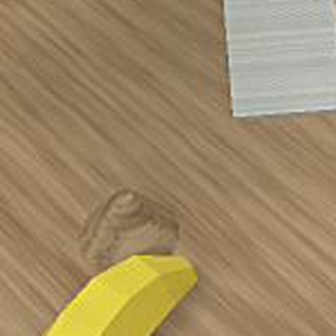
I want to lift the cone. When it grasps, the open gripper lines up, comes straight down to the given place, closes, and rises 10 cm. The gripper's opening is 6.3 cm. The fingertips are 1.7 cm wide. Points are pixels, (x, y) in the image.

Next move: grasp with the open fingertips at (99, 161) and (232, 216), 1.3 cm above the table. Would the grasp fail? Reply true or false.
true
